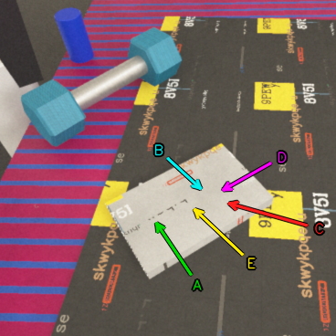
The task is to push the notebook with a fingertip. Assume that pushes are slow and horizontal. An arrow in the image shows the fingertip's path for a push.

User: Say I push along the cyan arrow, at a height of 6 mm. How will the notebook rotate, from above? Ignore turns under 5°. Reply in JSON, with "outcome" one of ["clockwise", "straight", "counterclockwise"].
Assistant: {"outcome": "clockwise"}
